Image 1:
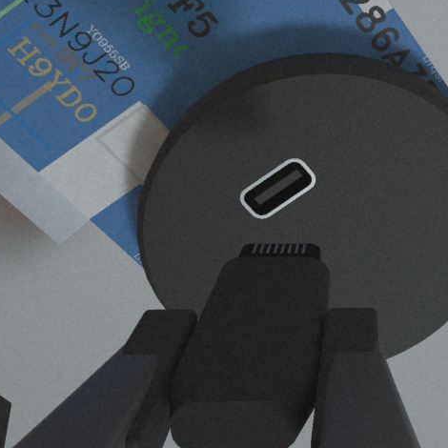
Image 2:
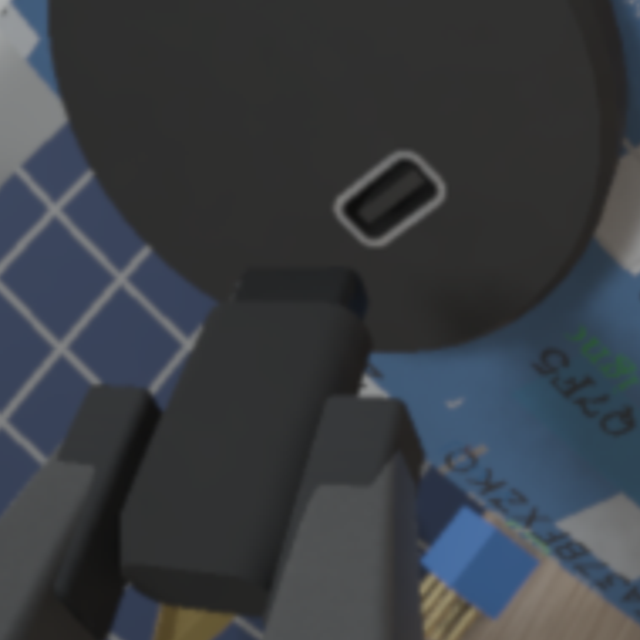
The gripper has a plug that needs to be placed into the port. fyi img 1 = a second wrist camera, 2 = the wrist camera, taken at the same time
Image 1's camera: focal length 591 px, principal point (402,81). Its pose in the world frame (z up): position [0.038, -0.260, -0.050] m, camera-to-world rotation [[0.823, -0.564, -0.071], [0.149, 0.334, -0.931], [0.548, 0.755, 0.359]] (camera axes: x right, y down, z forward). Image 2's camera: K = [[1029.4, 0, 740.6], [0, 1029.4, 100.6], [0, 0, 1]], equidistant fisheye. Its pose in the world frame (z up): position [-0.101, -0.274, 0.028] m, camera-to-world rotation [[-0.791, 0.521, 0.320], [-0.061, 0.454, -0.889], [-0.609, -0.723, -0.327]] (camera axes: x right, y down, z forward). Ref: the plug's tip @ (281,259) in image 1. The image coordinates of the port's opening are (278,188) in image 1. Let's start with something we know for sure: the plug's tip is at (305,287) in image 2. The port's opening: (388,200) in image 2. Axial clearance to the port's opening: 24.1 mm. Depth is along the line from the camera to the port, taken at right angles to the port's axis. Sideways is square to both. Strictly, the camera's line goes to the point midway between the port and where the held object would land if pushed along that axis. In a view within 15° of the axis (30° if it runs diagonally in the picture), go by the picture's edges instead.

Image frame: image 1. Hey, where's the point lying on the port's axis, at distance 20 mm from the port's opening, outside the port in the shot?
(273,237)

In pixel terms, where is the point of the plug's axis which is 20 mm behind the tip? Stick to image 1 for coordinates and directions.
(264,320)

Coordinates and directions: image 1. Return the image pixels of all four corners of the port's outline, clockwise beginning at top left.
(239,196), (296,158), (315,181), (260,218)

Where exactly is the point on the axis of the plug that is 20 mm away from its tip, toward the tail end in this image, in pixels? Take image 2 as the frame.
(258,413)

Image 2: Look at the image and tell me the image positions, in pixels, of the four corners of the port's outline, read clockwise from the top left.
(335,208), (406,151), (445,191), (372,245)

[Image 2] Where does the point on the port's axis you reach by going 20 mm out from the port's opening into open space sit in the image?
(335,285)

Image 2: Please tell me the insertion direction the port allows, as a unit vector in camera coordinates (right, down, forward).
[0.06, -0.45, 0.89]

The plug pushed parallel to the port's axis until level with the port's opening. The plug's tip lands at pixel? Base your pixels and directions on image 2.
(374,184)

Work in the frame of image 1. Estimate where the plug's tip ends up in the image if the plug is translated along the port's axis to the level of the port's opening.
(285,197)

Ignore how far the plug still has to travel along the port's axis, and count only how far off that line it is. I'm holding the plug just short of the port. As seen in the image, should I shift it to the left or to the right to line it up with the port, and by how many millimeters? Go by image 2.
To the right, 2.9 mm

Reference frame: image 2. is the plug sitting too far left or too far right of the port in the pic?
too far left

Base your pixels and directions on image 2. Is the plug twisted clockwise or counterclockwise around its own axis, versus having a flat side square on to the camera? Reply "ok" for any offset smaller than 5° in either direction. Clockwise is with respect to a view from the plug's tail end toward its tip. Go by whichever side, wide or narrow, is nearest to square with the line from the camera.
counterclockwise

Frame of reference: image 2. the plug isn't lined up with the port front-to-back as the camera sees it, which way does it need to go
back, away from the camera

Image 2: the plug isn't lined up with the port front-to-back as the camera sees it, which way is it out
forward, toward the camera

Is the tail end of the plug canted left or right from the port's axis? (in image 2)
right

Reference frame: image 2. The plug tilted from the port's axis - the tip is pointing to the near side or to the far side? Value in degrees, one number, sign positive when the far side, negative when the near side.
-1

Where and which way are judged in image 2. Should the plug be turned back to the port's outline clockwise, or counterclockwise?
counterclockwise

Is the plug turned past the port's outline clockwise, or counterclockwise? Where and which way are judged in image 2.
clockwise
